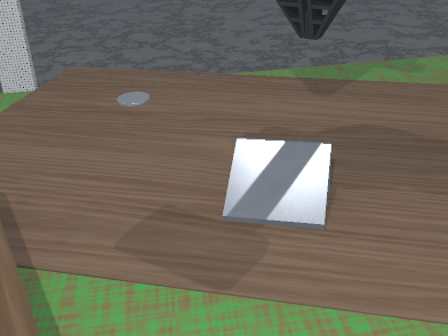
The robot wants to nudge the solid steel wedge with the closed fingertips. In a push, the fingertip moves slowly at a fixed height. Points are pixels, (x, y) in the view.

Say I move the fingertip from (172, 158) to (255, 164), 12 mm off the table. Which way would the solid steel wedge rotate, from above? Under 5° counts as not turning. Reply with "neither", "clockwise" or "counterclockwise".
clockwise
